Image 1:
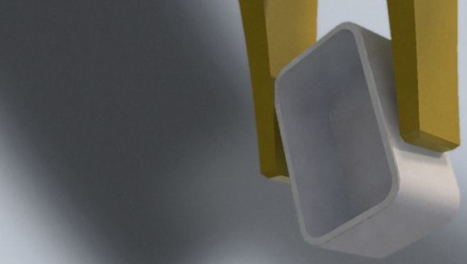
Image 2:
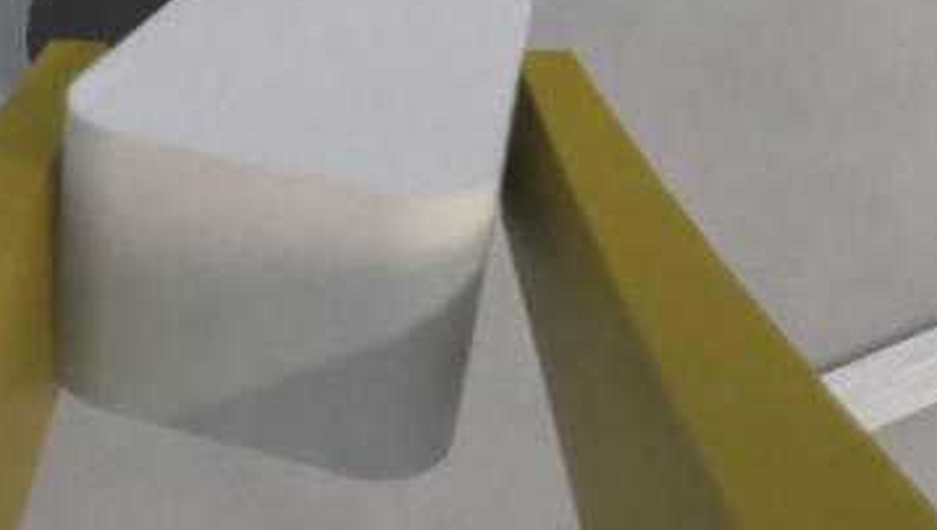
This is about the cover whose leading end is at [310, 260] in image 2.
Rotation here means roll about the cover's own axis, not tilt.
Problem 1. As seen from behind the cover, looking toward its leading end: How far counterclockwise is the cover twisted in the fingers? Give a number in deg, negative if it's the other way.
-14

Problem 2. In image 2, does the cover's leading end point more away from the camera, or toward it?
Away

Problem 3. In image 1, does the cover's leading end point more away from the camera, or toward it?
Toward
